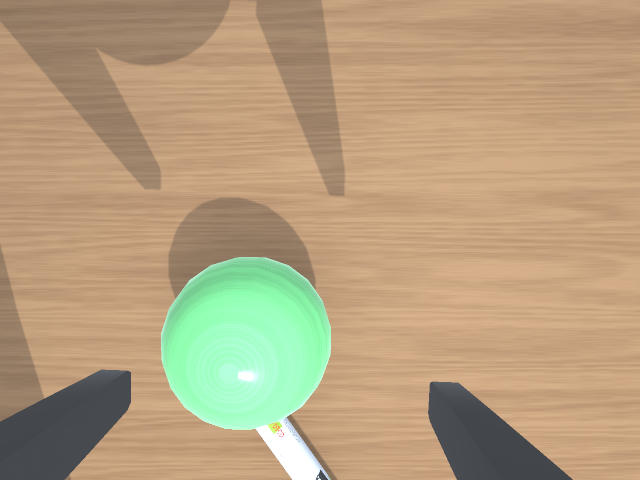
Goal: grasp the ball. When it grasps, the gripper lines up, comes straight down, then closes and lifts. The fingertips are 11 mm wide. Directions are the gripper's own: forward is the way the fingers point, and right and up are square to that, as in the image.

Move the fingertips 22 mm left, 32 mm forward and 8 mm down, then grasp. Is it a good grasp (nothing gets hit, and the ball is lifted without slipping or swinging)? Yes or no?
No

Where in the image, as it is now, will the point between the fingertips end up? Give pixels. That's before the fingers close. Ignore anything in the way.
(227, 368)

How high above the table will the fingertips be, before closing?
73 mm
